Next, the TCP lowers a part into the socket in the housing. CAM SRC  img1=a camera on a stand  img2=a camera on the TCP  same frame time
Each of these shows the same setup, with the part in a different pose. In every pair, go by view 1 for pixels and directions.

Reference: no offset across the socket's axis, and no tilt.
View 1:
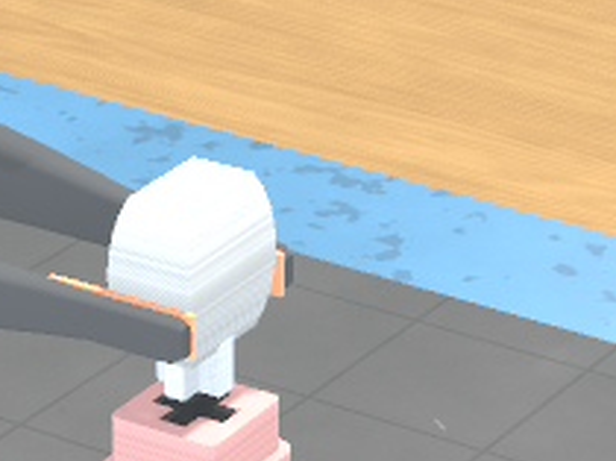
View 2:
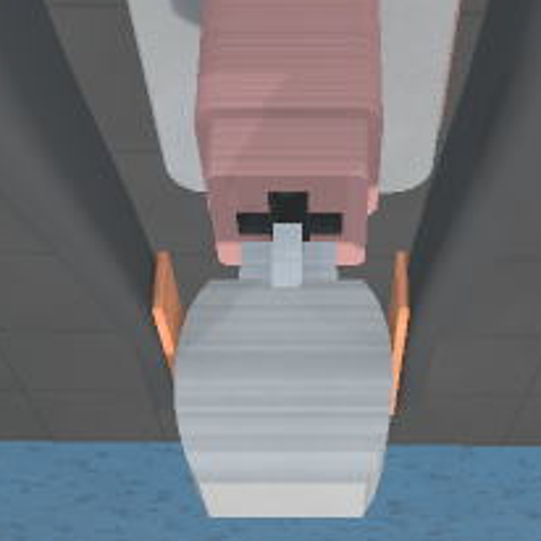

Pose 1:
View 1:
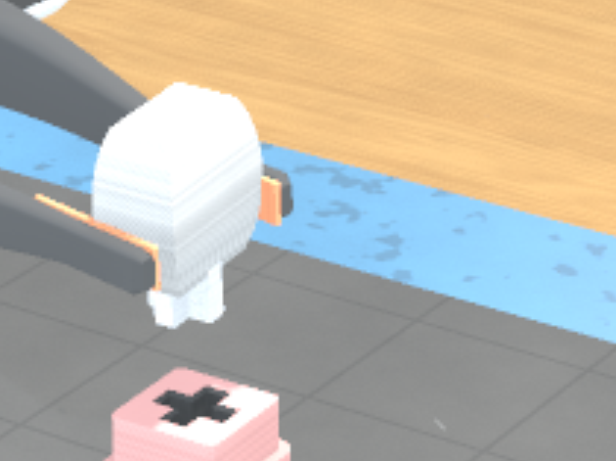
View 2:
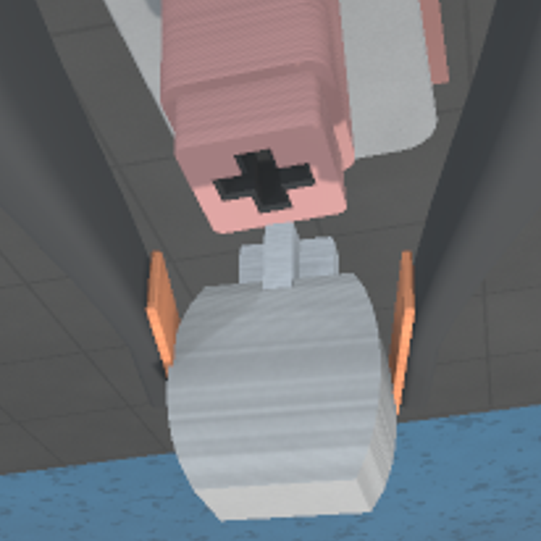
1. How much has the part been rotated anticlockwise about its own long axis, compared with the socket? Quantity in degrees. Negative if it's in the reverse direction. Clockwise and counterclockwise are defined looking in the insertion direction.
-1

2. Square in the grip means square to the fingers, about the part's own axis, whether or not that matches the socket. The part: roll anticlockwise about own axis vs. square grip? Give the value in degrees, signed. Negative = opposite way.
10

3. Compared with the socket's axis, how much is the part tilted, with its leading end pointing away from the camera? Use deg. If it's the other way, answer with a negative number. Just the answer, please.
3
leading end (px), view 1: [186, 310]
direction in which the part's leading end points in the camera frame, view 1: [0.04, 0.78, 0.63]
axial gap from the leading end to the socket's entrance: 0.0147 m
